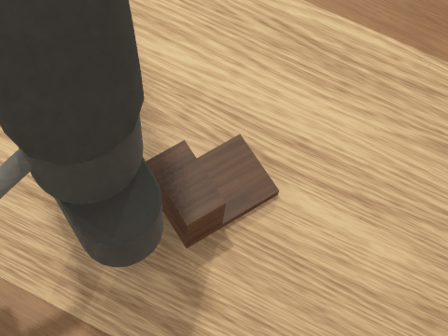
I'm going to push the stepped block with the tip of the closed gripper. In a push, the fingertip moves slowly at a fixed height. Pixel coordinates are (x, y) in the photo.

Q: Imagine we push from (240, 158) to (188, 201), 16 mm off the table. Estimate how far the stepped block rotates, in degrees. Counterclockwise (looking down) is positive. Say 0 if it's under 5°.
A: 0
